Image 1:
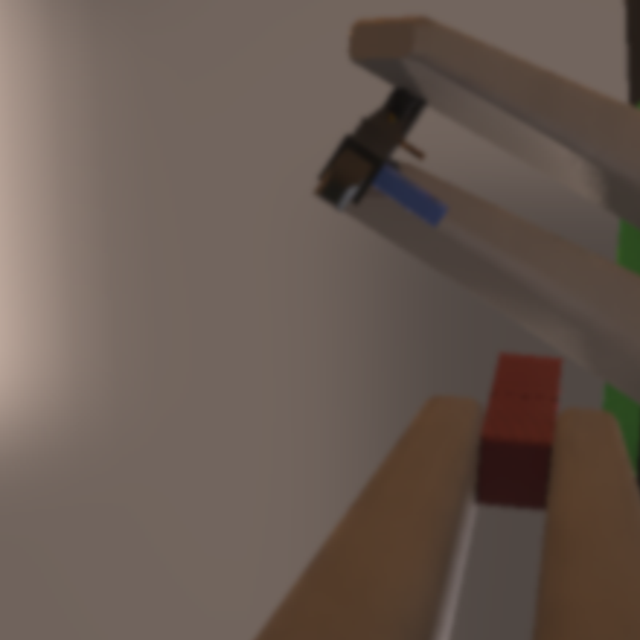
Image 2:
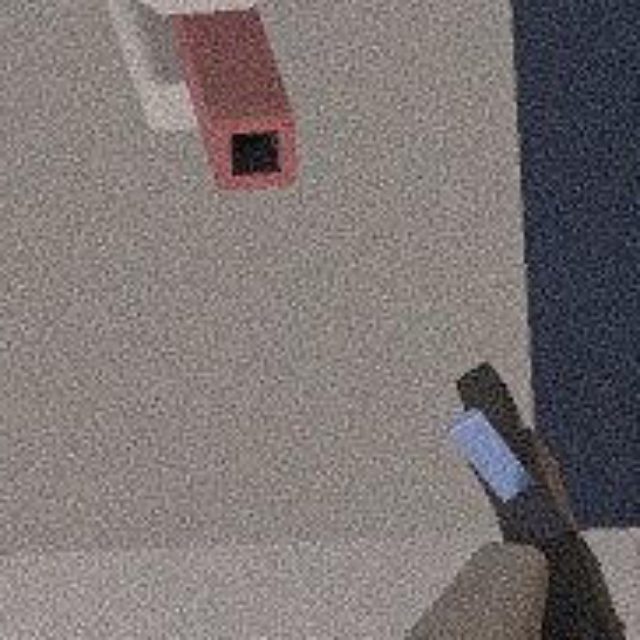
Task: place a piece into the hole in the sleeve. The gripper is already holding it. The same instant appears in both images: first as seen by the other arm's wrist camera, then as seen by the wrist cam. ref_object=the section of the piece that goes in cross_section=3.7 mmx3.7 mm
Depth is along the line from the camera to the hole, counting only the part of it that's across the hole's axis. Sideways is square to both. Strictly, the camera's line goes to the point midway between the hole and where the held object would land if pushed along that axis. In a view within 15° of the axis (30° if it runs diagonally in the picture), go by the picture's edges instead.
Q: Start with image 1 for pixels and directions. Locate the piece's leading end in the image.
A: (333, 192)

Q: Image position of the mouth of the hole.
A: (528, 385)

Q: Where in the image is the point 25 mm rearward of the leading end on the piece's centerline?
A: (367, 151)

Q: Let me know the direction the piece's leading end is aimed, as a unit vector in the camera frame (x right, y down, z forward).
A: [-0.07, 0.29, -0.95]

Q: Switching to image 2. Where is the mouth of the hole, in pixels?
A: (255, 153)

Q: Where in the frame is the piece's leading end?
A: (477, 376)

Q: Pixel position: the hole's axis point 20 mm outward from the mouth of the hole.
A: (299, 292)

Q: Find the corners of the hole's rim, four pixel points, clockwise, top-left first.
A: (229, 134), (278, 130), (280, 172), (232, 177)

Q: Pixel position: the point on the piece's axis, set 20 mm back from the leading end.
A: (536, 519)

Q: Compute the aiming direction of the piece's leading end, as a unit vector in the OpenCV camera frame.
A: [-0.30, -0.65, 0.70]

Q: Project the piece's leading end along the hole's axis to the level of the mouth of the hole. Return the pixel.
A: (466, 347)

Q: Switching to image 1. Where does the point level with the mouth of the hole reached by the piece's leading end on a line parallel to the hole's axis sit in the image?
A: (326, 200)

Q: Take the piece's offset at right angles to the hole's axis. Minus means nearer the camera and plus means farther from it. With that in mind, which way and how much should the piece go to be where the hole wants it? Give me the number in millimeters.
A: +10 mm

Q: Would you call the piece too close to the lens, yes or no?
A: Yes

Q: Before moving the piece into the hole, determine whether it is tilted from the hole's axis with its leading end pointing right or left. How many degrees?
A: 0°

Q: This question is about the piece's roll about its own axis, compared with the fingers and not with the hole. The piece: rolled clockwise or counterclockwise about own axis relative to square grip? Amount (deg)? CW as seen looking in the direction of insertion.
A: 30° counterclockwise

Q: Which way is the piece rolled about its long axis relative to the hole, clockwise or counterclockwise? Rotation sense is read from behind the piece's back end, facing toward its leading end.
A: counterclockwise

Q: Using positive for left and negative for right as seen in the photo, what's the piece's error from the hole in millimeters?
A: +27 mm
